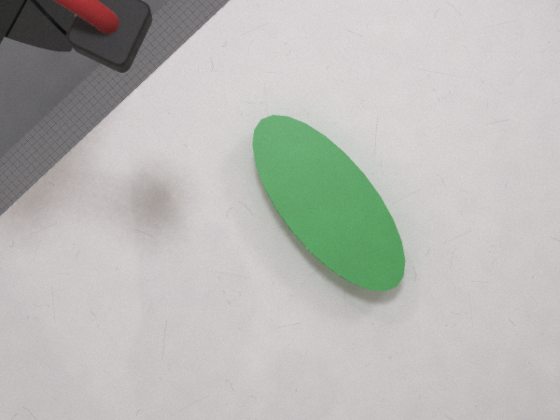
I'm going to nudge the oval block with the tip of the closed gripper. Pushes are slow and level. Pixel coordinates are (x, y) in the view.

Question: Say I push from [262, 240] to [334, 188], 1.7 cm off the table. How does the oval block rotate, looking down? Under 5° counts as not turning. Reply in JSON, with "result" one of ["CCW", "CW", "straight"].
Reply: {"result": "CW"}
